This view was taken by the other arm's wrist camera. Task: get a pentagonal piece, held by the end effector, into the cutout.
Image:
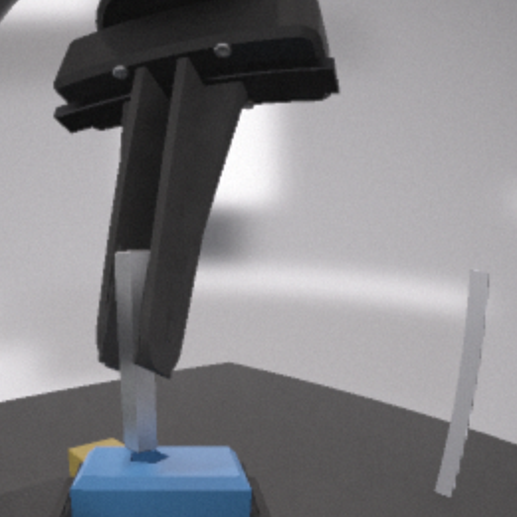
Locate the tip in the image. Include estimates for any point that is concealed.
(141, 447)
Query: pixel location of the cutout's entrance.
(148, 456)
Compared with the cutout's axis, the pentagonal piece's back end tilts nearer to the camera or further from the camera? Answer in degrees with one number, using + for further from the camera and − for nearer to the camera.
-6
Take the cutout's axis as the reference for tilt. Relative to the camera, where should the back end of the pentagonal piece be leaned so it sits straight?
Away from the camera
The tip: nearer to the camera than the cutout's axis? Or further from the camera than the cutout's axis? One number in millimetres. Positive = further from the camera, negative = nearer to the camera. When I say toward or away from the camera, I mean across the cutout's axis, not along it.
6.3
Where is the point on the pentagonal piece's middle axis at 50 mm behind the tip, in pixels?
(133, 258)
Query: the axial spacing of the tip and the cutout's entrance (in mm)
0.6 mm
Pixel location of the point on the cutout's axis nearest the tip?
(148, 454)
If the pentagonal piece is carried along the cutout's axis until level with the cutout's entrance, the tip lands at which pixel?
(141, 449)
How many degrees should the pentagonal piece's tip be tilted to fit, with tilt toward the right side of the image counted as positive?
-2°
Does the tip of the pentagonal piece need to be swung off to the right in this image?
No.
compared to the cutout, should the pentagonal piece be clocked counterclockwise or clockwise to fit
counterclockwise
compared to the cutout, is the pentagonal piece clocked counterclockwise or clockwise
clockwise
